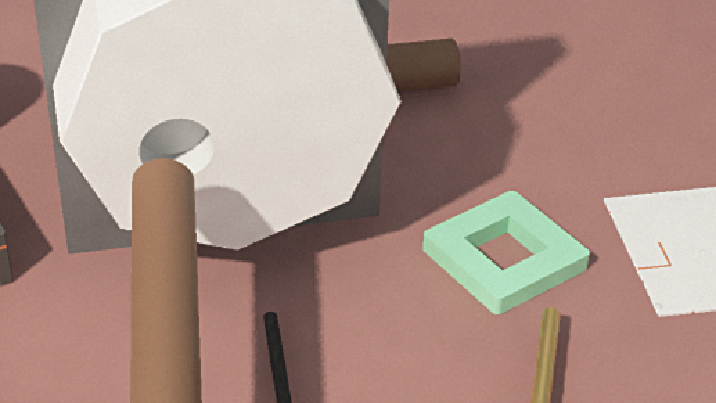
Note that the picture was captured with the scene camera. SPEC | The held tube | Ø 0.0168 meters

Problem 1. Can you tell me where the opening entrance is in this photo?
(176, 149)
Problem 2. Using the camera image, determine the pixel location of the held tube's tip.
(163, 181)
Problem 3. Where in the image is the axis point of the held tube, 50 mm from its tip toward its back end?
(165, 322)
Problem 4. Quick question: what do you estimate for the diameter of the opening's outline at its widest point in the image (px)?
76 px
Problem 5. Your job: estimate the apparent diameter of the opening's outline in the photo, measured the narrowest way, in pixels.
59 px
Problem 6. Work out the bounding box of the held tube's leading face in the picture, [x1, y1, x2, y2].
[131, 158, 194, 203]
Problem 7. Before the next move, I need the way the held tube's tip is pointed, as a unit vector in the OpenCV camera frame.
[-0.05, -0.73, 0.68]
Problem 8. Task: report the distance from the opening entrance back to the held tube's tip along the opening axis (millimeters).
13.5 mm
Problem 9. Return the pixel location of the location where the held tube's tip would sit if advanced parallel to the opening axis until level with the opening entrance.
(157, 151)
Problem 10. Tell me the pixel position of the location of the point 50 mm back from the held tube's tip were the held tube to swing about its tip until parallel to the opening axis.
(188, 309)
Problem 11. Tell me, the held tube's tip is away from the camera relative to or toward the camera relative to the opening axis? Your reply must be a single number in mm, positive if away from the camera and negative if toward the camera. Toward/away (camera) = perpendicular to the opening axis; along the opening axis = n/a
-0.7
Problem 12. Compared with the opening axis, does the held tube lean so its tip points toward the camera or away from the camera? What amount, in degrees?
toward, 4 degrees
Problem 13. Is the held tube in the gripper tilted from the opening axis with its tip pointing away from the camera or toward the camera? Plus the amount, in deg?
toward, 4 degrees
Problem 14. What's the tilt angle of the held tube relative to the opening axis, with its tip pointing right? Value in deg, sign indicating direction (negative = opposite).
7
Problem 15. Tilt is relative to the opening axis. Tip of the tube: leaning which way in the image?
Right
